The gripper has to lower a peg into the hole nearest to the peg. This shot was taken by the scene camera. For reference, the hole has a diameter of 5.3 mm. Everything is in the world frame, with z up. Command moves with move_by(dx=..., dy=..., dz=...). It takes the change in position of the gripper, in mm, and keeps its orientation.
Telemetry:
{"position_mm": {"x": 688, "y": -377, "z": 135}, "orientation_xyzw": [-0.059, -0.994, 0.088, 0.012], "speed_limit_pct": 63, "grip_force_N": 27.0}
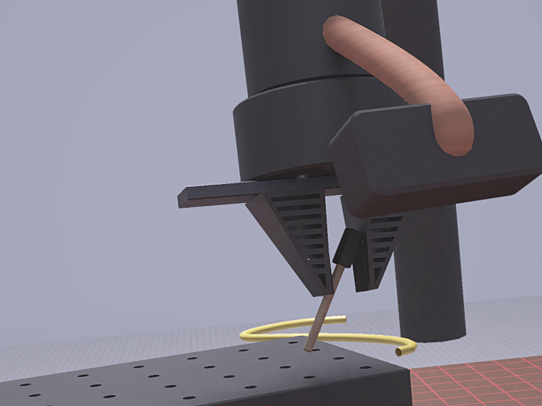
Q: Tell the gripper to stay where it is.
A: move_by(dx=0, dy=0, dz=0)
